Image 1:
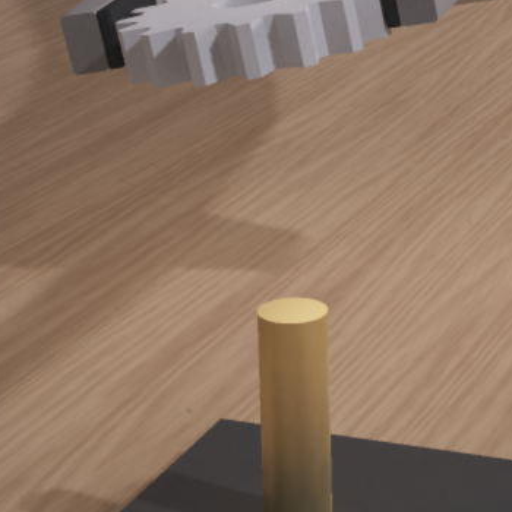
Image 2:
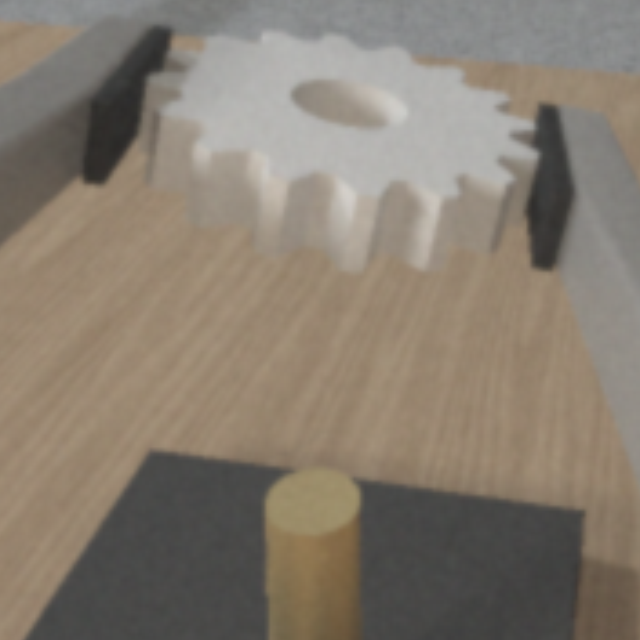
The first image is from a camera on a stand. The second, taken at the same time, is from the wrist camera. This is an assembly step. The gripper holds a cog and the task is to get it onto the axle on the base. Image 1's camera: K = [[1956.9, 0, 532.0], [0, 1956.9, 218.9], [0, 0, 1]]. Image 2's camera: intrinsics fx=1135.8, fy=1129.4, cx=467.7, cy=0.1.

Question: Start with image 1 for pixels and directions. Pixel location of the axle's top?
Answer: (292, 310)

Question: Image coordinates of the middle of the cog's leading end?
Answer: (264, 48)

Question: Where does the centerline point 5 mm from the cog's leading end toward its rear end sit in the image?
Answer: (257, 17)

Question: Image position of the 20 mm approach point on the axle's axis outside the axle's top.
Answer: (289, 196)

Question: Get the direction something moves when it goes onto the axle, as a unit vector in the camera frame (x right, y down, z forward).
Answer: [-0.01, 0.95, 0.32]

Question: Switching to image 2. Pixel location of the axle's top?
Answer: (313, 500)

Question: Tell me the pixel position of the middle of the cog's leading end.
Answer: (336, 168)

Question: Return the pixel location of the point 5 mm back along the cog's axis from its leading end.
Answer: (344, 129)

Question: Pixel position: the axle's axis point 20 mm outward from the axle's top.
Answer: (310, 362)

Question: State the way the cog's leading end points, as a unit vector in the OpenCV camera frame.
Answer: [-0.21, 0.94, 0.28]

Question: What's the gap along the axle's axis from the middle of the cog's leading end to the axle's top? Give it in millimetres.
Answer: 45 mm

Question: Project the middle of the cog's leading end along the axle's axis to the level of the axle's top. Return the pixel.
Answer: (339, 494)

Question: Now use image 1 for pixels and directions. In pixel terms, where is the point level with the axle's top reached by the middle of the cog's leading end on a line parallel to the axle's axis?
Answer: (272, 311)

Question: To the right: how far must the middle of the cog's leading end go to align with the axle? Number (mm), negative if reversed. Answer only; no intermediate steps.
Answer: 3

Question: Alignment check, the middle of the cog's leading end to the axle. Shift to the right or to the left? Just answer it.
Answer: right

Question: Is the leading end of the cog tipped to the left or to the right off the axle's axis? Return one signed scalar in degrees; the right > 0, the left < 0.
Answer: 10.4

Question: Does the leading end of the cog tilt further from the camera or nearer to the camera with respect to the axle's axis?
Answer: nearer
